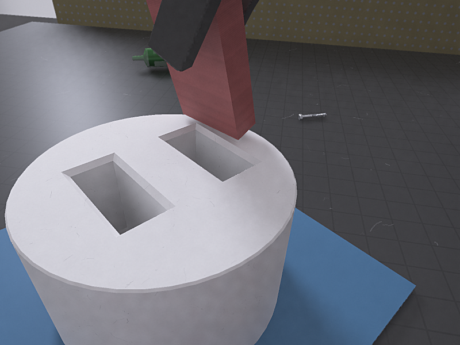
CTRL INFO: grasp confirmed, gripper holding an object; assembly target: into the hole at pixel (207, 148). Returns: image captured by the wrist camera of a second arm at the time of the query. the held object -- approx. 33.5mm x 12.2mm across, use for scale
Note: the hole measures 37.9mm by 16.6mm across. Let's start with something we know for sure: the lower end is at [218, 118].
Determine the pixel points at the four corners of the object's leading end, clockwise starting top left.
[183, 113], [200, 99], [255, 123], [238, 140]

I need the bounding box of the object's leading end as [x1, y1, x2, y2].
[183, 99, 255, 140]

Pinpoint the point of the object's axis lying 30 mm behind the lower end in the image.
[204, 59]

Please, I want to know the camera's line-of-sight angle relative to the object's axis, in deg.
49.8°

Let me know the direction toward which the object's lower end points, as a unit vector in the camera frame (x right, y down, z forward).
[0.14, 0.62, 0.77]

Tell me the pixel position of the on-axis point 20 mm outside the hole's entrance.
[206, 102]

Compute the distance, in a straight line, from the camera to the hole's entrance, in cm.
13.6 cm

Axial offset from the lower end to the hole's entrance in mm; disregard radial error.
3 mm

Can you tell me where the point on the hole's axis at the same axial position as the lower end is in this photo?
[207, 142]

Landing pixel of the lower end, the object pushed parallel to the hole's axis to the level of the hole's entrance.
[218, 124]

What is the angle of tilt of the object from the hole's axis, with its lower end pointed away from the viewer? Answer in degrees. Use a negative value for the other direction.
14.5

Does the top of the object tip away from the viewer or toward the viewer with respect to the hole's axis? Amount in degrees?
Toward, 14.5°

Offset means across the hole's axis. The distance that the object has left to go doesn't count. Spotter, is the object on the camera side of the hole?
No

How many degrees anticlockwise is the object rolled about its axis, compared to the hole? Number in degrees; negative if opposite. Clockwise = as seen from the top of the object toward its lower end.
7.4

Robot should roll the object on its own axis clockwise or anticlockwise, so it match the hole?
clockwise

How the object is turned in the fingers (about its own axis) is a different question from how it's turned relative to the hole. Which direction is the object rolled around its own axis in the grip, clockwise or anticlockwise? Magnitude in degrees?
Clockwise, 12.3°

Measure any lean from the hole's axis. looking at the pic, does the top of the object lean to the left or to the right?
left

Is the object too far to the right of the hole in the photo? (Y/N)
Y

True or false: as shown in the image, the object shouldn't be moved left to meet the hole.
False

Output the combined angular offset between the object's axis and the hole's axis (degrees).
17.8°
